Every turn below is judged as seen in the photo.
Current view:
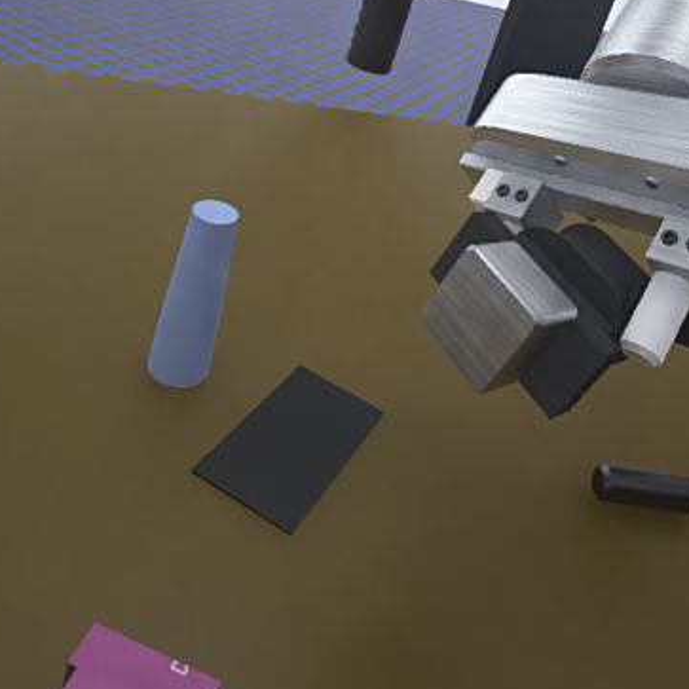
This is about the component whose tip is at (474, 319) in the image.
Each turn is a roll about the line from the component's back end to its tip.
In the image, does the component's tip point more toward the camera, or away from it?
Toward
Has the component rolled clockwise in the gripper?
Yes
